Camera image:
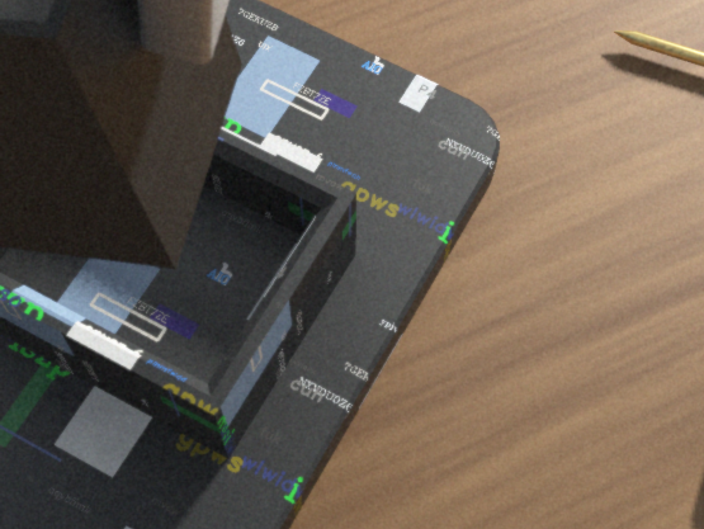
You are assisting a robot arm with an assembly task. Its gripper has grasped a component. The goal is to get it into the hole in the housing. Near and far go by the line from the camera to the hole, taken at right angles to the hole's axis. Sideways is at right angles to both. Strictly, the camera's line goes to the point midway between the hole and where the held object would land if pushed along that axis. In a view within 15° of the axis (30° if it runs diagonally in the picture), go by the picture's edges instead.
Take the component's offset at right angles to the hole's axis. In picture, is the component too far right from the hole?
No
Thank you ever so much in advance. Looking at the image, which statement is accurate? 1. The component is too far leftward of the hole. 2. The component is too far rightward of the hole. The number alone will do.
1
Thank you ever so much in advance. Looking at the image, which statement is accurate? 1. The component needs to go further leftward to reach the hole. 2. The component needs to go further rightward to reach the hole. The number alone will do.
2
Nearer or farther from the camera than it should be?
nearer
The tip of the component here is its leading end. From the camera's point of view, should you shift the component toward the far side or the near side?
The far side
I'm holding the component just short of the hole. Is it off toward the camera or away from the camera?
It's off toward the camera.
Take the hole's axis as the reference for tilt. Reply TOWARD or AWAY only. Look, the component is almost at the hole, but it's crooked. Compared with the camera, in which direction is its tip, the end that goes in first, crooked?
TOWARD
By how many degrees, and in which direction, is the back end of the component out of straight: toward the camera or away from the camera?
7°, away from the camera
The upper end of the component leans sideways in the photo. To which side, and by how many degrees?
Left, 5°
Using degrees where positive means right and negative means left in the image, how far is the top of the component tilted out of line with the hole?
-5°
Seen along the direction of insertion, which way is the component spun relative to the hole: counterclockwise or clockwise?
It's spun counterclockwise.
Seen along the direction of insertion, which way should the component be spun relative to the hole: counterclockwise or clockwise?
It should be spun clockwise.
